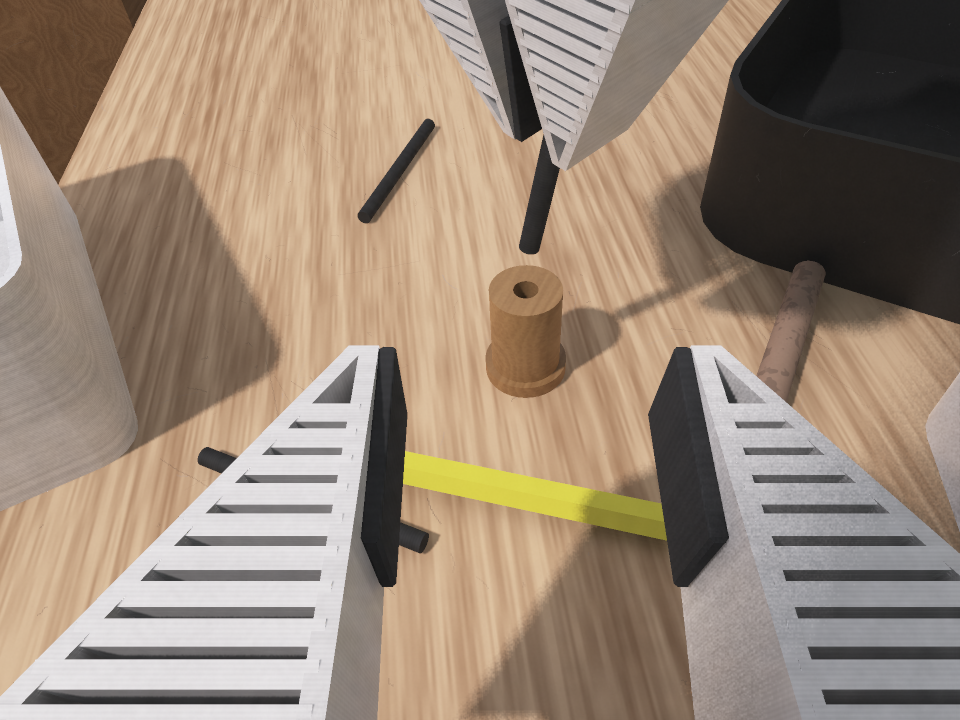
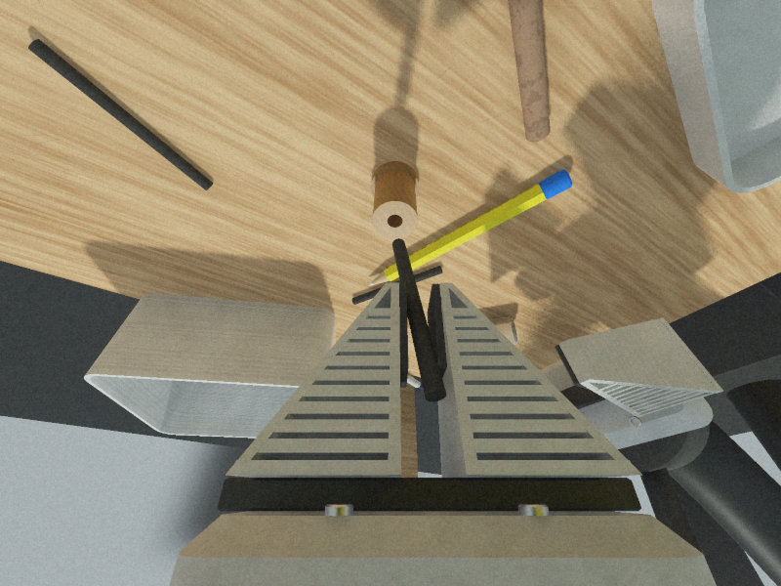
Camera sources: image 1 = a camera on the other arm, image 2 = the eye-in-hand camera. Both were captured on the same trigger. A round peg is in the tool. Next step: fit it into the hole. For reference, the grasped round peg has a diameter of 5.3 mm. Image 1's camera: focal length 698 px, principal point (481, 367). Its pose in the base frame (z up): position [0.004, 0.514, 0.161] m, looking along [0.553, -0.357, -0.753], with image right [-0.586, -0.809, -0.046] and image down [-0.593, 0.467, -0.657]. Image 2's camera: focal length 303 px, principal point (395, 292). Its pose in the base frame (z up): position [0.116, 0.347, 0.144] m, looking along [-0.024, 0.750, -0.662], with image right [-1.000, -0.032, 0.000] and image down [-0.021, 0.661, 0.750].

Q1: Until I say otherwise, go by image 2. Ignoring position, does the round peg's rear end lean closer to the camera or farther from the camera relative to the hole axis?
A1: Closer
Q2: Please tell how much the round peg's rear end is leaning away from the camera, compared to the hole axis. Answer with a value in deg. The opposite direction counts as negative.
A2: -7
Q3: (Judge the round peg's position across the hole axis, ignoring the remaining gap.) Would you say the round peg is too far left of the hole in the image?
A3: No
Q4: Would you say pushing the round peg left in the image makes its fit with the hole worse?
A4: No
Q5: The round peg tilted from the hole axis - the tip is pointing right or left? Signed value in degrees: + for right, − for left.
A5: -7
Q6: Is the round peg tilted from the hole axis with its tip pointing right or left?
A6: Left
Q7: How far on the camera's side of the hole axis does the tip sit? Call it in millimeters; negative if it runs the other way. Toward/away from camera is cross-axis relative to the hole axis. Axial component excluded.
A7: -0.2
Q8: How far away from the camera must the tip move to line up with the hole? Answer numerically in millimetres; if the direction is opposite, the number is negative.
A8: -0.2
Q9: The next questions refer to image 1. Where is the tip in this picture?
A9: (529, 247)
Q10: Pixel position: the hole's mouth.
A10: (525, 289)
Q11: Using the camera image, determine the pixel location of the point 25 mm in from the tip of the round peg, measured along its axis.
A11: (549, 162)
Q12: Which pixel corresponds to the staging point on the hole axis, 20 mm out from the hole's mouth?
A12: (525, 230)
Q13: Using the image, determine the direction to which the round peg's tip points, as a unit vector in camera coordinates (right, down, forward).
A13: [-0.13, 0.63, 0.76]
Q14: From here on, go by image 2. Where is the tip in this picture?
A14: (398, 244)
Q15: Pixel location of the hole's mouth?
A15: (394, 221)
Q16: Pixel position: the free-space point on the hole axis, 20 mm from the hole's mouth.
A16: (394, 250)
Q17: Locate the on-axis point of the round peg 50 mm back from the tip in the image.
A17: (421, 337)
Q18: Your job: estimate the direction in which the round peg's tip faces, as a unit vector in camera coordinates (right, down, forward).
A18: [-0.13, -0.66, 0.74]
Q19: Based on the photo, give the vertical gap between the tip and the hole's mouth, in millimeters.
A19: 15.5 mm
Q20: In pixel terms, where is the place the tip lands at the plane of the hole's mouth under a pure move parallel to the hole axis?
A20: (398, 221)
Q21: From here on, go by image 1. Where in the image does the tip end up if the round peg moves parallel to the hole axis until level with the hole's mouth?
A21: (528, 292)
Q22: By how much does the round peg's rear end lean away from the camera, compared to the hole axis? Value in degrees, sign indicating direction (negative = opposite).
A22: -1
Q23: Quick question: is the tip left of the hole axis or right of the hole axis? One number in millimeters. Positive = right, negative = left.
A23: 0.8
